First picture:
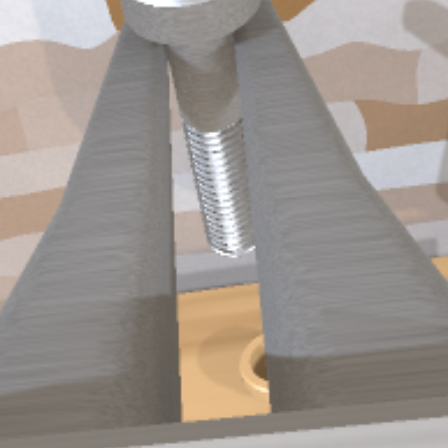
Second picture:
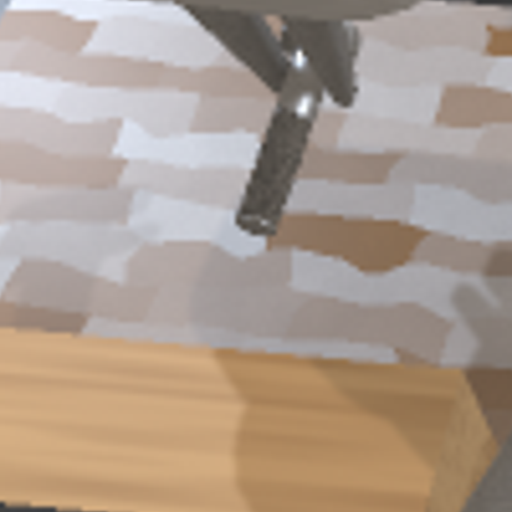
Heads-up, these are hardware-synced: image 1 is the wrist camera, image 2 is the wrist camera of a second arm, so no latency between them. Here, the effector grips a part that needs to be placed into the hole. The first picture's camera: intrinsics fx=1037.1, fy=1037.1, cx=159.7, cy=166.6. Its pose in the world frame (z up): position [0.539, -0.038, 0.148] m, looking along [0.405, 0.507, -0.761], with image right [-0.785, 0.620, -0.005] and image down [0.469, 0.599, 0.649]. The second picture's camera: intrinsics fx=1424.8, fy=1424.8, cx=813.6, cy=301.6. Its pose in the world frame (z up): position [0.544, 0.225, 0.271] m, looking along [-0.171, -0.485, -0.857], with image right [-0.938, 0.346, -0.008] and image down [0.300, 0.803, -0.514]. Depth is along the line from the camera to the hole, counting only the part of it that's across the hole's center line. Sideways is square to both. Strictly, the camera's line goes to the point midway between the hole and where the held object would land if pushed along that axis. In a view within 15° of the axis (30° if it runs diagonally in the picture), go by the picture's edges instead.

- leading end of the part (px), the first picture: (234, 235)
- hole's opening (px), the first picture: (277, 359)
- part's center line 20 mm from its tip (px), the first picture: (216, 133)
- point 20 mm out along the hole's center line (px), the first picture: (258, 271)
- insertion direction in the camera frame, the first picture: [0.21, 0.74, 0.63]
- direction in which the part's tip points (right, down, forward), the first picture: [0.16, 0.67, 0.72]
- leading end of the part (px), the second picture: (255, 228)
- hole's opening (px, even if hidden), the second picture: (218, 365)
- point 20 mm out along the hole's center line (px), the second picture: (252, 271)
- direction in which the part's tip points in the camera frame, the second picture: [-0.15, 0.90, -0.41]
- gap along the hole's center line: 28.9 mm
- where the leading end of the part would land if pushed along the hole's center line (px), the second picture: (205, 360)
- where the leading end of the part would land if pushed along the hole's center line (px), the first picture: (265, 367)

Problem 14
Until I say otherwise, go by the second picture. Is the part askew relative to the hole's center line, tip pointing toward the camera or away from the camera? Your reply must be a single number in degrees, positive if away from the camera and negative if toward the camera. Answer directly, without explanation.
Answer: 7

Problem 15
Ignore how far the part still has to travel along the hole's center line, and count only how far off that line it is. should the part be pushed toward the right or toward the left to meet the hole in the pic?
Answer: toward the right

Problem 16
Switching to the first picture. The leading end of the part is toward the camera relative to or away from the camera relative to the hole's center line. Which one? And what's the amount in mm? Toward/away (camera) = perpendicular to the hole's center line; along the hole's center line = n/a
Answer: toward, 1.1 mm
